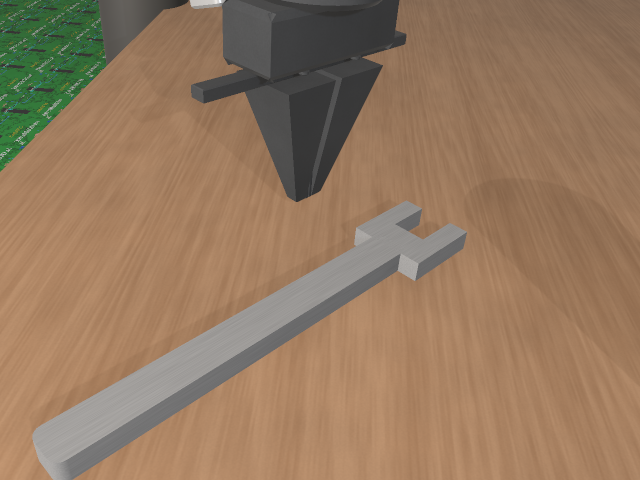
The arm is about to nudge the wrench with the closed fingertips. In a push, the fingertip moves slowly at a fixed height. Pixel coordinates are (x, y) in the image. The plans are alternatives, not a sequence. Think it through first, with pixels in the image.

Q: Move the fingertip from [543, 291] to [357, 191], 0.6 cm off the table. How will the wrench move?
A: Center of mass: [303, 303]
Looking along the push, its line passes 8.6 cm right of the center of mass.
Pushing on the right turns it counterclockwise.
Answer: It slides, and turns counterclockwise by about 30° (seen from above).

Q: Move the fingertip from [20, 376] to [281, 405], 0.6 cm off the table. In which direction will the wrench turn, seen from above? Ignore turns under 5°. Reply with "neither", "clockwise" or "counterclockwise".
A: Center of mass: [303, 303]
Looking along the push, its line passes 5.6 cm right of the center of mass.
Pushing on the right turns it counterclockwise.
Answer: counterclockwise
